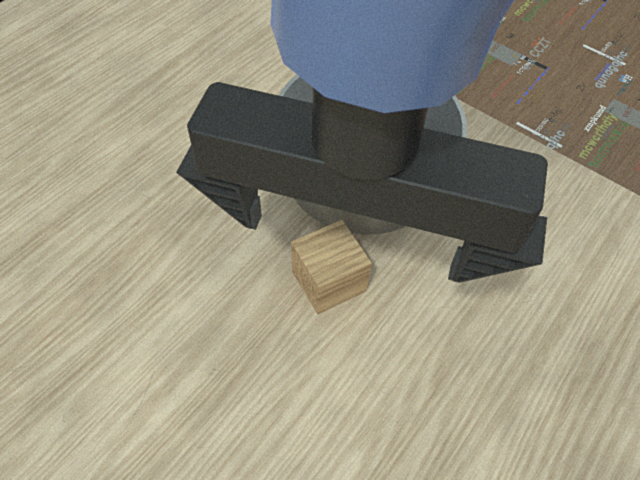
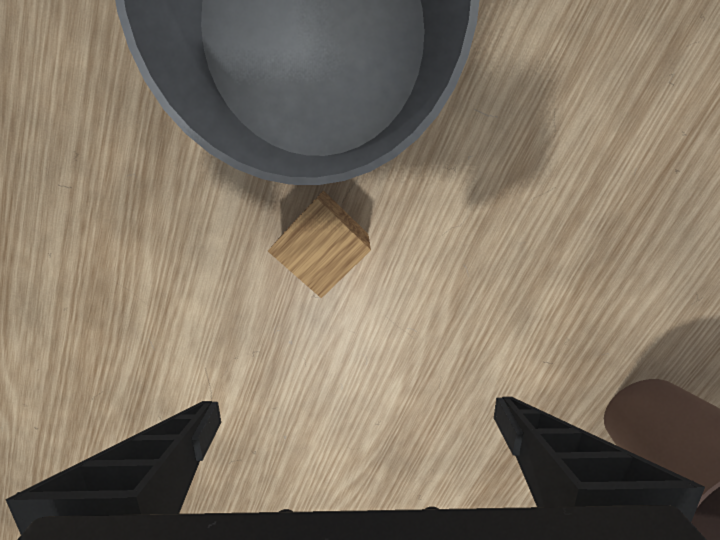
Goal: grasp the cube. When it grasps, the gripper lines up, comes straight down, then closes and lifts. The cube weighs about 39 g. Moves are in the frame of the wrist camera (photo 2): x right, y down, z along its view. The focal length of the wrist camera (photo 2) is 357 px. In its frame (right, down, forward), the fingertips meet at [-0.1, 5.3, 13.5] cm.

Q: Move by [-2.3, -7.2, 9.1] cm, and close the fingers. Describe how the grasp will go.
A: It's held firmly, and lifts cleanly.

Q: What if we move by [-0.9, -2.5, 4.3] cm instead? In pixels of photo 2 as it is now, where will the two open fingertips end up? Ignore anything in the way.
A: [235, 326] and [443, 324]

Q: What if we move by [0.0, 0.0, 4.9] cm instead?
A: [257, 374] and [458, 371]

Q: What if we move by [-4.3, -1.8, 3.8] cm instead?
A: [161, 344] and [376, 341]

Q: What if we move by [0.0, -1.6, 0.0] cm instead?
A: [220, 370] and [494, 366]

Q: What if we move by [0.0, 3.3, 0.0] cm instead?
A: [220, 498] and [494, 494]

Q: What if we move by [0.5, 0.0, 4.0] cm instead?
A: [262, 379] and [474, 376]

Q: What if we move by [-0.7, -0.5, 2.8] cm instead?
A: [228, 377] and [456, 373]

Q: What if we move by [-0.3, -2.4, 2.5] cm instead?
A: [235, 335] and [467, 332]
